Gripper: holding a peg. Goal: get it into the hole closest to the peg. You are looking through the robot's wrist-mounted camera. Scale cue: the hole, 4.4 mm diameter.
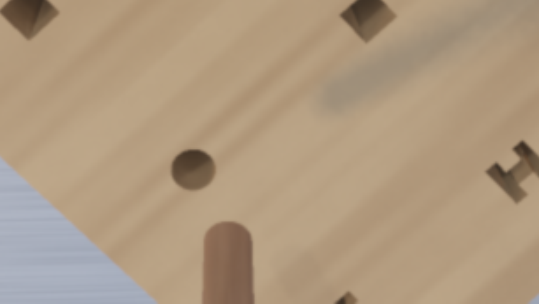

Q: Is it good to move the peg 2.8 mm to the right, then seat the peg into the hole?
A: Not yet. That move goes the wrong way. Tilt the peg's back end 3 degrees to the right and 7 degrees nearer to the camera, pivoting on its tip. Shift the peg 2.8 mm to the left. Then guide it straight in.
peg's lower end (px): (228, 241)
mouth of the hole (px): (193, 169)
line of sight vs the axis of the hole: 30 degrees
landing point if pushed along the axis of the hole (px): (222, 167)
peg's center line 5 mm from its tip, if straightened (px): (231, 278)
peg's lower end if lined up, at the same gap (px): (195, 244)
